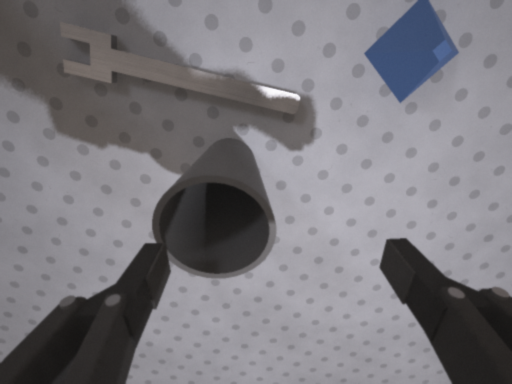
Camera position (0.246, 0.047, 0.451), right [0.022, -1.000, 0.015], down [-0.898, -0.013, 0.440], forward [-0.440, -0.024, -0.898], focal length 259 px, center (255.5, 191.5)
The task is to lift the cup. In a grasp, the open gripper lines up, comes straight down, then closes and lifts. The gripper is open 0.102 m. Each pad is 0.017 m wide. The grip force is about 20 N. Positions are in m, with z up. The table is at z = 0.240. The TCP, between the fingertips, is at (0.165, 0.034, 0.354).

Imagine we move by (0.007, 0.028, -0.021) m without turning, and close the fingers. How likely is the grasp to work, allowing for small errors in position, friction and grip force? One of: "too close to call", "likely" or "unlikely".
likely

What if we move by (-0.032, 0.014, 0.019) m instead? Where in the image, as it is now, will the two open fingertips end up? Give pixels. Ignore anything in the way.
(134, 339) and (355, 334)

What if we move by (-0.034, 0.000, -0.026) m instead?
(187, 272) and (350, 269)
